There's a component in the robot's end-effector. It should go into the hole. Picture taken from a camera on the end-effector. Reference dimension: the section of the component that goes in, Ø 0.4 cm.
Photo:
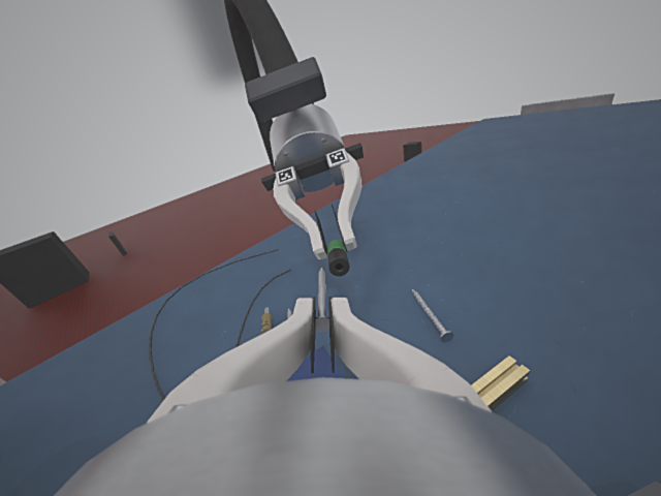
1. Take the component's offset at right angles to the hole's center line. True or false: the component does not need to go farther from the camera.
False
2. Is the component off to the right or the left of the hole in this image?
The left
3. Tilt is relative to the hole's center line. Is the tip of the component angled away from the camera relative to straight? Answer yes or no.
no
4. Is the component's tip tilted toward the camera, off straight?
Yes.
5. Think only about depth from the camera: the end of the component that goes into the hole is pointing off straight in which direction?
Toward the camera
